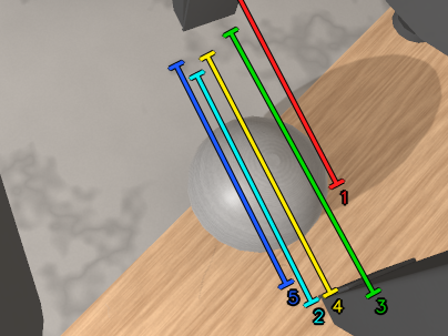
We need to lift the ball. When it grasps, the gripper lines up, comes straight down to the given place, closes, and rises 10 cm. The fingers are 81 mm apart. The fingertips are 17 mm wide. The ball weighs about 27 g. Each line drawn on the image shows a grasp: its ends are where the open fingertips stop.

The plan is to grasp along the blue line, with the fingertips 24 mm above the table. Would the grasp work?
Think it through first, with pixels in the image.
Open fingertips: (176, 65) and (286, 284)
Way in: clear.
The fingers overlap it by 19 mm from their tips.
Width at the pads: 43 mm
Once gripped, the pads press on it about 10° from head-on.
Weight: about 27 g
Center of mass: (255, 183), 7 mm horizontally from the middle of where it's gripped
The pads can hold that.
Answer: Yes
